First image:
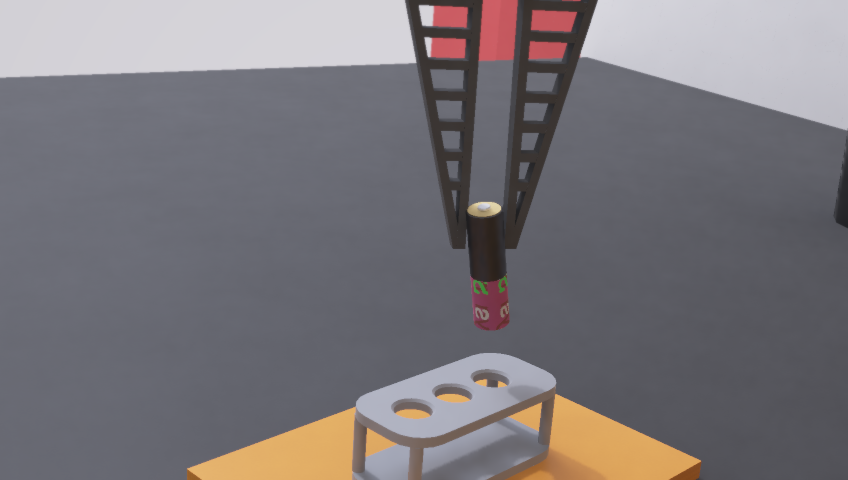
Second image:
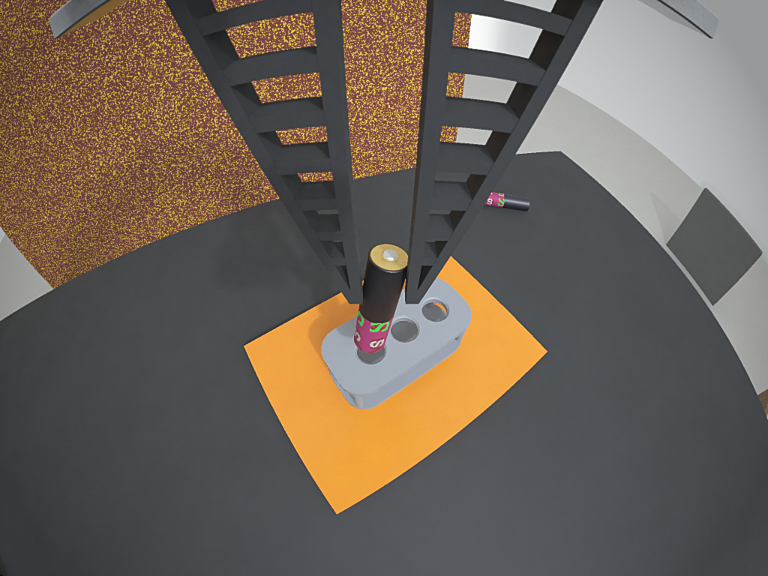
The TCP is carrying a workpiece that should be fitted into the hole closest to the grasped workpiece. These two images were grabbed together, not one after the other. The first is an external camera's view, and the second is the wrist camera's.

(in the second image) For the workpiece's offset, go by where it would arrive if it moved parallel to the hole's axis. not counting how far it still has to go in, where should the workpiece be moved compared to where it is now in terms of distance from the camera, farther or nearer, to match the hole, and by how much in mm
farther, 5 mm
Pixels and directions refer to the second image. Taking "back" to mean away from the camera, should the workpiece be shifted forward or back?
back
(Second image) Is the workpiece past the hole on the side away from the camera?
No
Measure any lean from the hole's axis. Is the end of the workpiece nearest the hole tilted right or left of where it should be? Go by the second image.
left
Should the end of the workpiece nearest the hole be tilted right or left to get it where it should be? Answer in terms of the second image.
right
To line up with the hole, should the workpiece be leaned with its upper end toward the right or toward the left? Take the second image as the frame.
Its upper end should be leaned toward the left.
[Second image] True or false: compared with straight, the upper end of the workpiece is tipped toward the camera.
False
